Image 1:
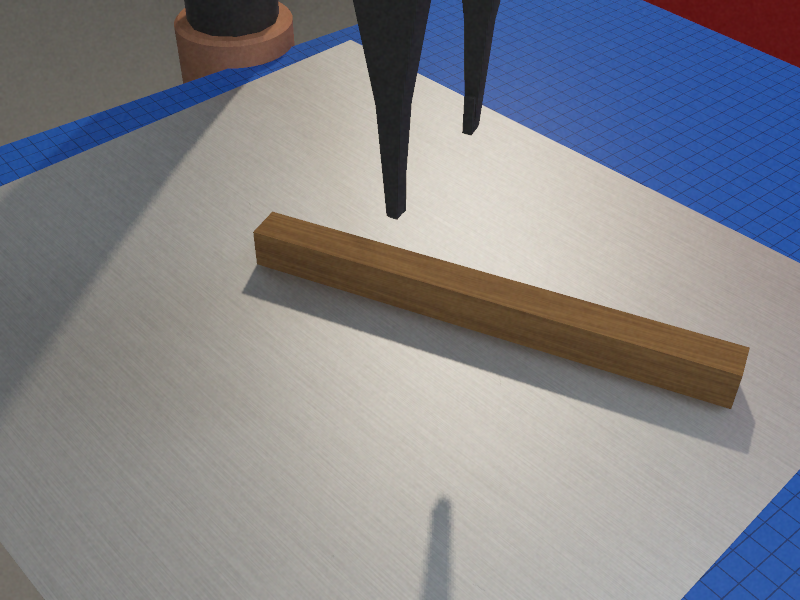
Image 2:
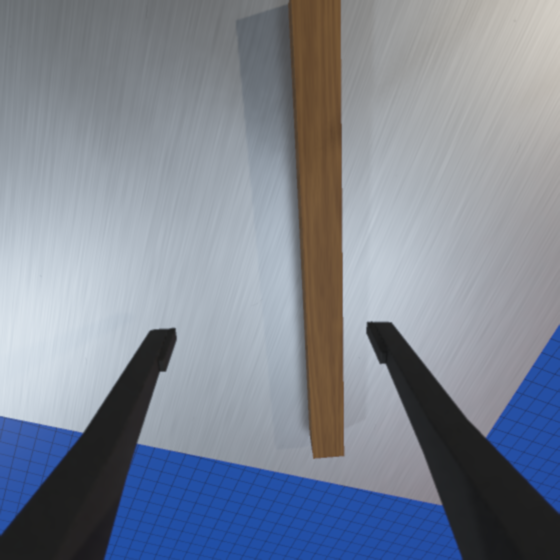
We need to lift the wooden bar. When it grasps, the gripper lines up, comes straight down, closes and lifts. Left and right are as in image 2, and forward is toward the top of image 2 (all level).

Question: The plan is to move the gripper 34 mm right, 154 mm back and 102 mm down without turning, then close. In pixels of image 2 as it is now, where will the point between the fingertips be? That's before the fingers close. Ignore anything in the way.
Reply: [317, 444]

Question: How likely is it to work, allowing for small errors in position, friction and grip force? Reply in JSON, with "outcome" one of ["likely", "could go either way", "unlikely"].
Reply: {"outcome": "unlikely"}
